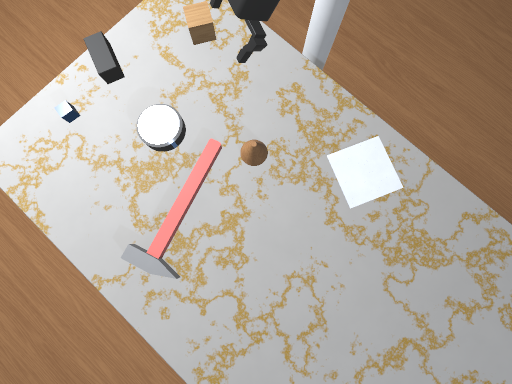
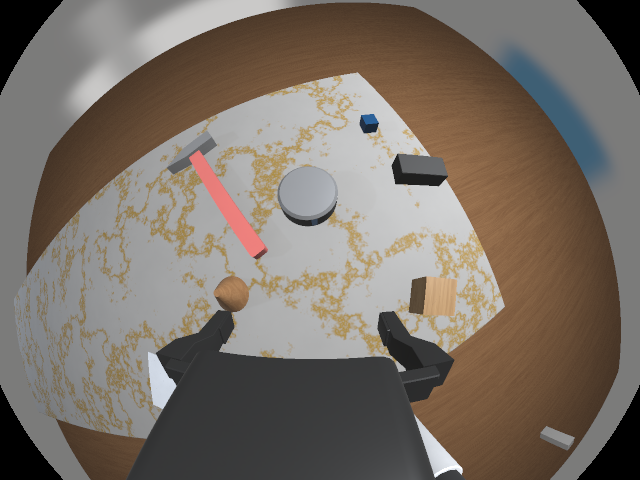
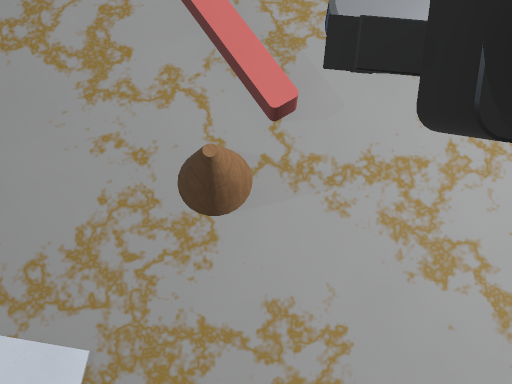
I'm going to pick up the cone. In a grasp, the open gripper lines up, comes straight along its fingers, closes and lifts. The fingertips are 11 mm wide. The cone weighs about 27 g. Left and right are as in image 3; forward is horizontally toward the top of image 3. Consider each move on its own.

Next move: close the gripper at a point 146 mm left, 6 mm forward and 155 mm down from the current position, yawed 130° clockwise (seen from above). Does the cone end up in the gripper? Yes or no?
No

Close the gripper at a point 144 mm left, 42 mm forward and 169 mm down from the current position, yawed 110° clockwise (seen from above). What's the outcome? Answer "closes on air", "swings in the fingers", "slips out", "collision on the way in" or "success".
closes on air

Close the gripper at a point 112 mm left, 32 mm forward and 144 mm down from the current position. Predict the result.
It's held firmly, and lifts cleanly.
